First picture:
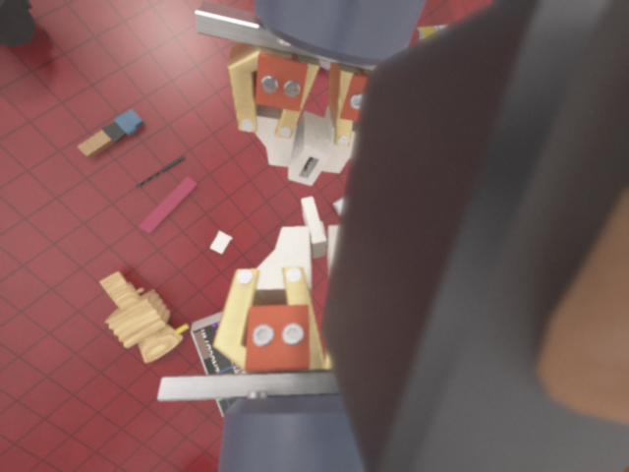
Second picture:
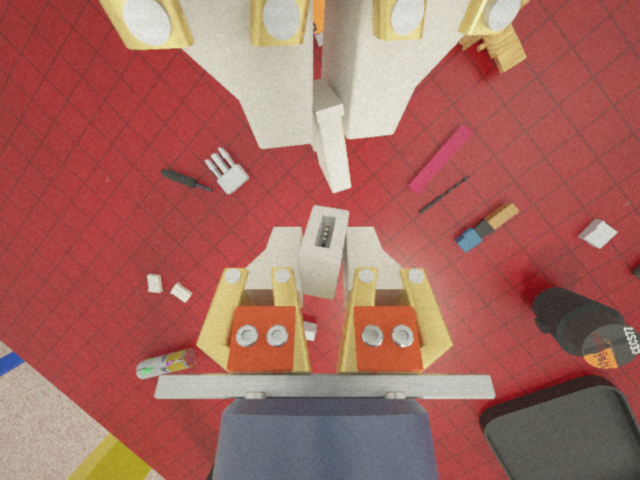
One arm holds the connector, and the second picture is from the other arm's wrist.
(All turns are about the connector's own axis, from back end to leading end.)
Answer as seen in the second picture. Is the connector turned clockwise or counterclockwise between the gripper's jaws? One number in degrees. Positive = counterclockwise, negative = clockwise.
-1
